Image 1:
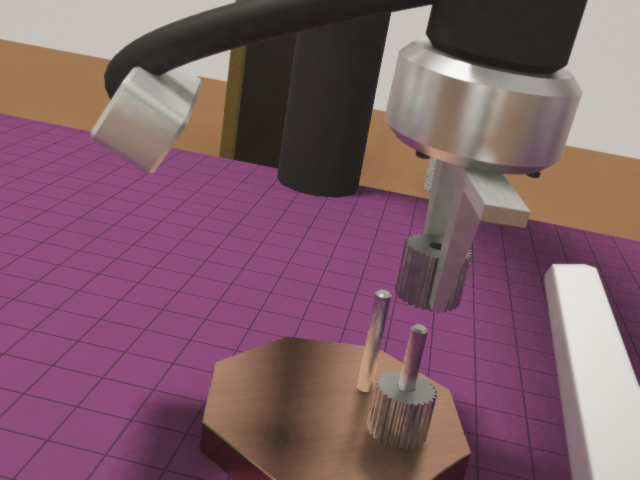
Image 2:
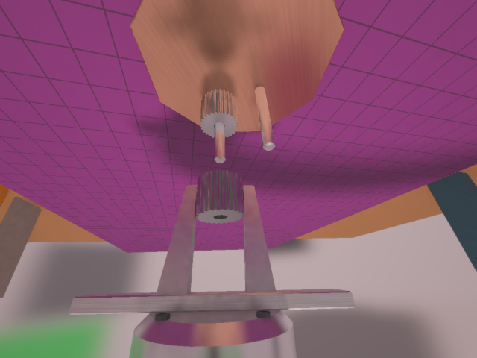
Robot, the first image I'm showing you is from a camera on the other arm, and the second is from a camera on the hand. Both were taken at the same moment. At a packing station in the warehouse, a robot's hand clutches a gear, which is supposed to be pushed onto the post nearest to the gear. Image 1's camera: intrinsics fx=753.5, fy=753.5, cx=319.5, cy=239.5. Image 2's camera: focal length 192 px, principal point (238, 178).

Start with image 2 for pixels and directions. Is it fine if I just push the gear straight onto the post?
Yes. It's lined up and straight, so slide it straight on.
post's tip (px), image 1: (420, 327)
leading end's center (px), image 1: (427, 296)
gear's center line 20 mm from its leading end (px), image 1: (438, 248)
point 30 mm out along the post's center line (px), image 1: (436, 256)
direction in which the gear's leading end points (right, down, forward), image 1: [-0.15, 0.92, 0.37]
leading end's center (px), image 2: (219, 180)
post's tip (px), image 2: (219, 161)
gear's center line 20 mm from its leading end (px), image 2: (220, 215)
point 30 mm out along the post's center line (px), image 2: (220, 209)
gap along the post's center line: 13.2 mm
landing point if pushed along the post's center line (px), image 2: (219, 161)
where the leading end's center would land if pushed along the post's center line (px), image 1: (420, 327)
